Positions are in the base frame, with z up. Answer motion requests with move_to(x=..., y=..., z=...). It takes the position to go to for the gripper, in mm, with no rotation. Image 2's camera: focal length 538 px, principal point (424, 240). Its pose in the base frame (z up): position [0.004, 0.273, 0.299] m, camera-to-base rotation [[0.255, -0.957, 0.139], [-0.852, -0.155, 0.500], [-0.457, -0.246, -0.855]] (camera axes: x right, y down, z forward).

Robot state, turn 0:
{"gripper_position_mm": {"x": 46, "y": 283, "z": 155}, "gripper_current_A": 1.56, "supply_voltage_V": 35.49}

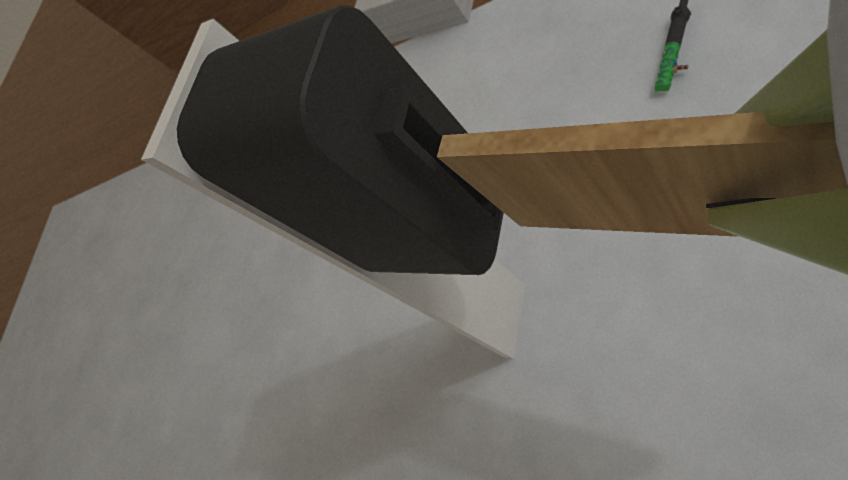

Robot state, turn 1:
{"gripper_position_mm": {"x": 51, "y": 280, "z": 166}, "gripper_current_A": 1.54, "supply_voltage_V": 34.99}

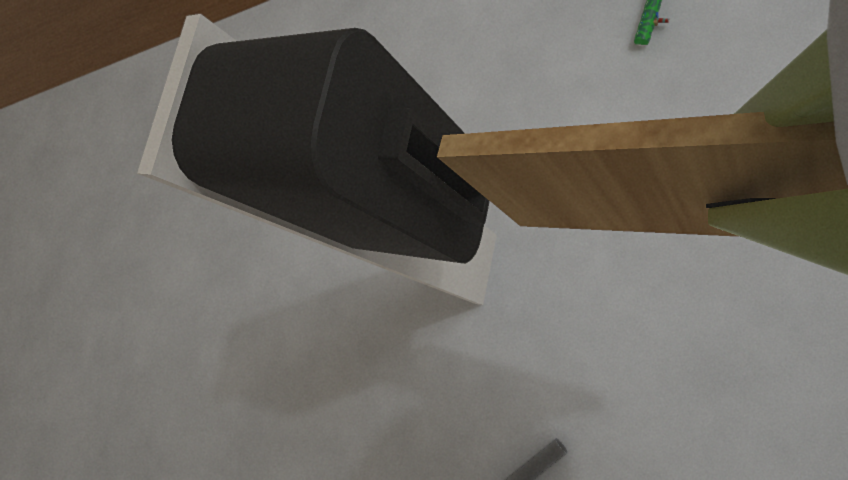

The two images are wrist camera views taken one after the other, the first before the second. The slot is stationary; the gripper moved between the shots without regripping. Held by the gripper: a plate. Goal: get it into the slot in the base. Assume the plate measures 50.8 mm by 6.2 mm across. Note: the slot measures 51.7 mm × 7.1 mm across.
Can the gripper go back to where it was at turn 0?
move_to(x=46, y=283, z=155)
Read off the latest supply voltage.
34.99 V
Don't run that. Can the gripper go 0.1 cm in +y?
move_to(x=51, y=281, z=166)
